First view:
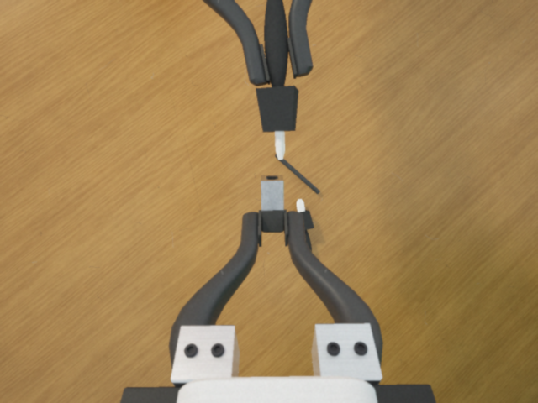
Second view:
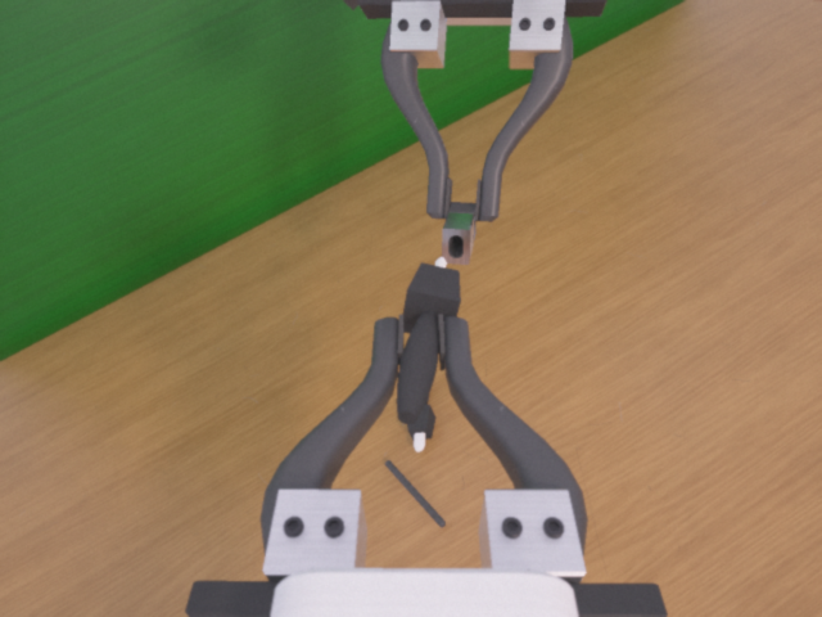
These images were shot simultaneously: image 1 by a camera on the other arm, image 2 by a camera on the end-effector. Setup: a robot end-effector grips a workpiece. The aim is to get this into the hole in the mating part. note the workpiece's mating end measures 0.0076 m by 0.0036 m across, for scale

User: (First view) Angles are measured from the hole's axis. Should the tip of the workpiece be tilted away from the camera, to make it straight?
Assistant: Yes
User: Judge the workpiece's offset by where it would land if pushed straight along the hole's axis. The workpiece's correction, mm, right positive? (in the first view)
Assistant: -4.1 mm
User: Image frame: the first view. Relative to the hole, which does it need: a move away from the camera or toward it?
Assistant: toward
